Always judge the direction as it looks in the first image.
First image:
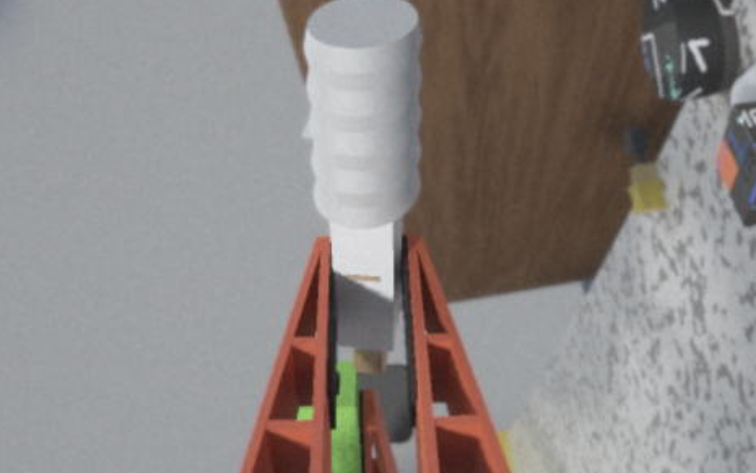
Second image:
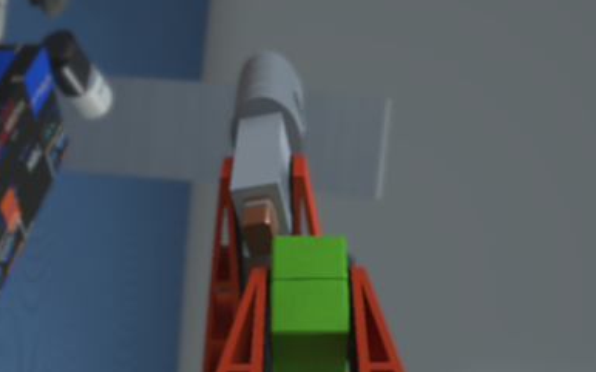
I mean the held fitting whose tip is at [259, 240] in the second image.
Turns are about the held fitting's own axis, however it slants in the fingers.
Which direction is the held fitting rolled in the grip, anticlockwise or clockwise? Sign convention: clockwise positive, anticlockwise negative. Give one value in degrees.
9
